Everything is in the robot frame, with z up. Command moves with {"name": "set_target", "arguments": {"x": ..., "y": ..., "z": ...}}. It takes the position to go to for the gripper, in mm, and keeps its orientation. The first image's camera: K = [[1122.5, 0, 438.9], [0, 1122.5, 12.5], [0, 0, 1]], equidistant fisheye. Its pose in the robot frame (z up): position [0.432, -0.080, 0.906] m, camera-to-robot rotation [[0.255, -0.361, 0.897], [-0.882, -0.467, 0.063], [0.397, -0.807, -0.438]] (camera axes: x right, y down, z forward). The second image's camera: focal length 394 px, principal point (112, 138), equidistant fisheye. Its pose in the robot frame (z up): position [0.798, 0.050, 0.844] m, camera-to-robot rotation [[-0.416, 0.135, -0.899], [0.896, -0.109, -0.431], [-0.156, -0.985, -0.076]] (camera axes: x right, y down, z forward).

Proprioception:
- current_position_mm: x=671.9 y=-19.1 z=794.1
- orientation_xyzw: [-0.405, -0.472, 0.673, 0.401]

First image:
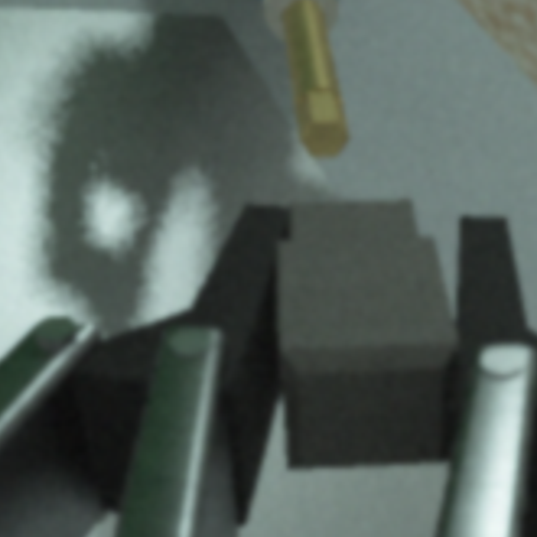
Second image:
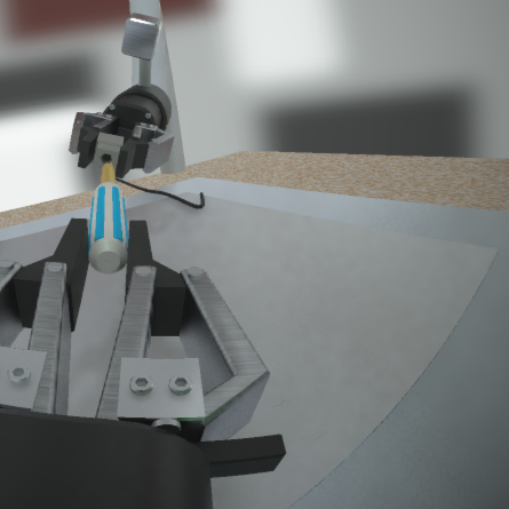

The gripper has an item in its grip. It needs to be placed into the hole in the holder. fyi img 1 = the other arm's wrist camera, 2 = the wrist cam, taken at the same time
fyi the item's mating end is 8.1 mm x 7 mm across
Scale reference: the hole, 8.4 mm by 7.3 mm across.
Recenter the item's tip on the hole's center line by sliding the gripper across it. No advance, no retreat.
{"name": "set_target", "arguments": {"x": 672.7, "y": -22.7, "z": 791.9}}
